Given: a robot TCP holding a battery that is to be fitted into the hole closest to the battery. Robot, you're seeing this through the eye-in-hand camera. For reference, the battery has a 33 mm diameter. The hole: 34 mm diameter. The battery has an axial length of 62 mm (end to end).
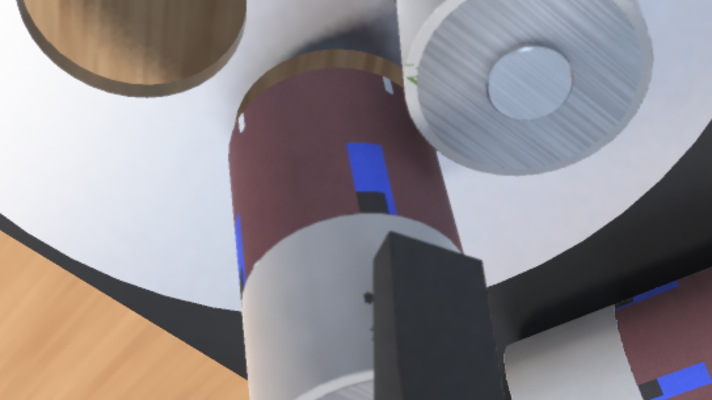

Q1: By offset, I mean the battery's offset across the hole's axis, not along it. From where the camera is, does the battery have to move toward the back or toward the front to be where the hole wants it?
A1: back
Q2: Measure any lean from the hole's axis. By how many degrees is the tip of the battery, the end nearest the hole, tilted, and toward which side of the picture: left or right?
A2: 6° to the left
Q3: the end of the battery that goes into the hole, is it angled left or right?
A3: left
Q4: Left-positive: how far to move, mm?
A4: -1.2 mm
